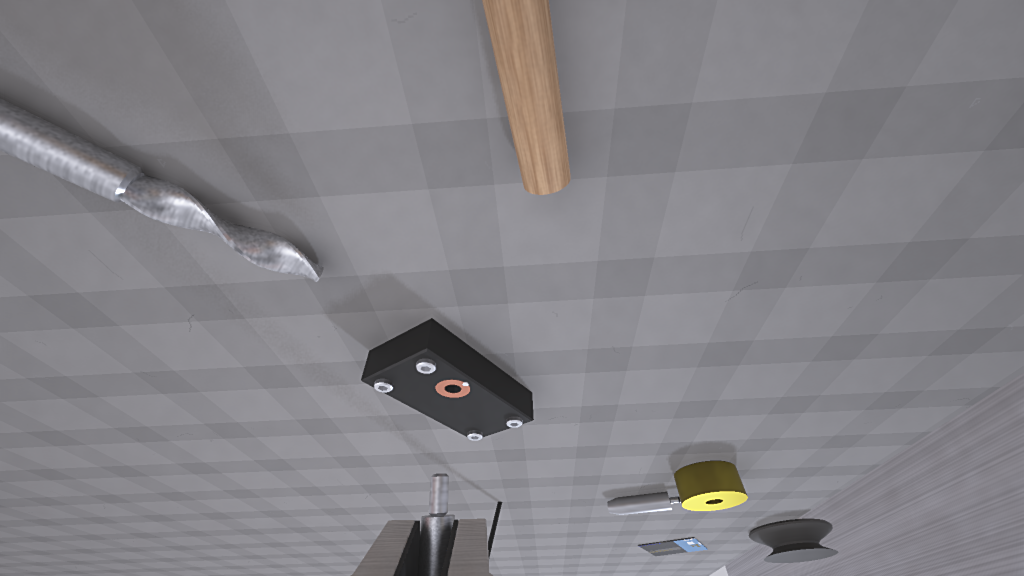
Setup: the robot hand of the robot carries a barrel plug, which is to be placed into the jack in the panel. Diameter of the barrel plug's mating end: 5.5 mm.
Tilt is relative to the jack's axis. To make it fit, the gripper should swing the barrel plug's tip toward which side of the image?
Right
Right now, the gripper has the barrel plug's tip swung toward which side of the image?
Left
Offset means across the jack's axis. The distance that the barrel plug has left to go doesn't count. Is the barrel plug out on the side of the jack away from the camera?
Yes
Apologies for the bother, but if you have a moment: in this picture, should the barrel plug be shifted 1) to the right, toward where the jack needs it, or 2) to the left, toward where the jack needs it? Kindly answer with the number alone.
1
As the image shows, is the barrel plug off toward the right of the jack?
No
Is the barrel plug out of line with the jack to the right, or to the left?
left
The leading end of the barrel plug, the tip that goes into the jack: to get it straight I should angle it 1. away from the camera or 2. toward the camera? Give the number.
1
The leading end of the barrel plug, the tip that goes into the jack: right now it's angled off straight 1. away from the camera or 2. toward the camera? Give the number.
2
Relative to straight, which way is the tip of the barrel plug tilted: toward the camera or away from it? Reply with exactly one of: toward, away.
toward
